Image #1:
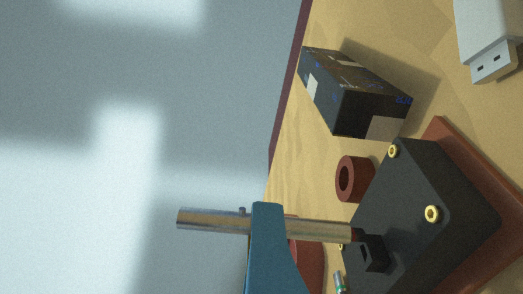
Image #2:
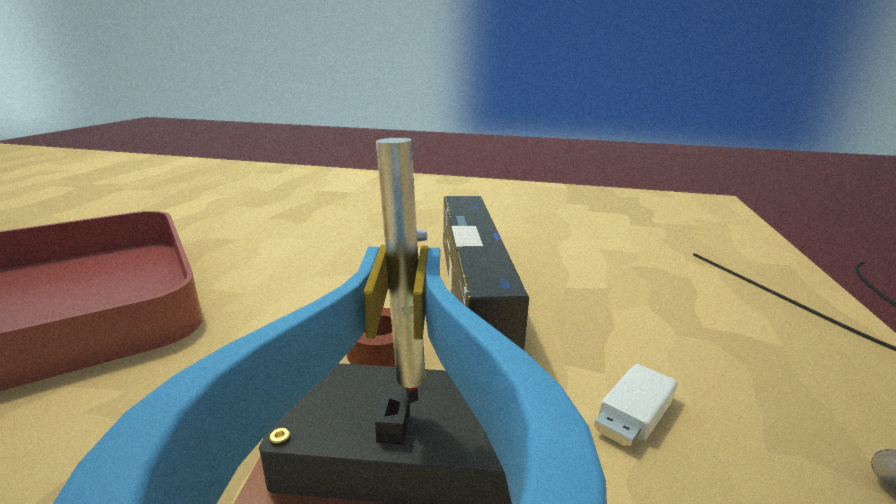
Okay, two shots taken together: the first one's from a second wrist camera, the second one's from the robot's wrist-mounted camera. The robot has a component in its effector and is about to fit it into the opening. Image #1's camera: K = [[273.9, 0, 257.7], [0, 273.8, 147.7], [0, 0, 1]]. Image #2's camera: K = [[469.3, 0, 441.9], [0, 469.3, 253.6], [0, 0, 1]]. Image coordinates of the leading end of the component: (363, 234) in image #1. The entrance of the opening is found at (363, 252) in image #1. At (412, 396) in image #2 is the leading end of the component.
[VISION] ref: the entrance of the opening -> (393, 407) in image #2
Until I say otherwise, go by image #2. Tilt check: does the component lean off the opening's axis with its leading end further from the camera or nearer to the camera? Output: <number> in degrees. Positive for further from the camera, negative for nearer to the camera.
-3

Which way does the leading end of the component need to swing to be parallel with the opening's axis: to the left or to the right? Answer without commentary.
Left

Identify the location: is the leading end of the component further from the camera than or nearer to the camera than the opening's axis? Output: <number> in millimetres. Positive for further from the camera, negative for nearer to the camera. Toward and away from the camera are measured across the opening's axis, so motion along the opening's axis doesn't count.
4.1

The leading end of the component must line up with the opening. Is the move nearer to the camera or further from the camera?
Nearer

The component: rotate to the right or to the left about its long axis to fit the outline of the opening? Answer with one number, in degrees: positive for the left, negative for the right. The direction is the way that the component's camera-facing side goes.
19
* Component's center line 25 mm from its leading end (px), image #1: (306, 229)
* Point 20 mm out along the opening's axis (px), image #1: (318, 248)
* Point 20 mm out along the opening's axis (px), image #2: (391, 354)
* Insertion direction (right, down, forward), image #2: [-0.01, 0.92, 0.40]
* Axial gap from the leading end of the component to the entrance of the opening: 0.4 mm
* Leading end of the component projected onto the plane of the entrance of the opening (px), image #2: (412, 397)
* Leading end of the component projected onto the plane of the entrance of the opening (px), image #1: (364, 234)

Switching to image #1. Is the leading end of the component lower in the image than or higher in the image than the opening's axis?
Higher

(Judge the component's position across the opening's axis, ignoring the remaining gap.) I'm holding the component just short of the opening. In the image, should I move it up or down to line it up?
down
